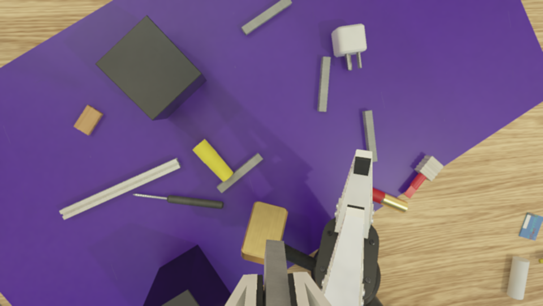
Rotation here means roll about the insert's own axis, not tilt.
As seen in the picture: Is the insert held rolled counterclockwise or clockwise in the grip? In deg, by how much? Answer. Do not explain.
Clockwise, 9°

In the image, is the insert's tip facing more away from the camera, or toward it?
Away
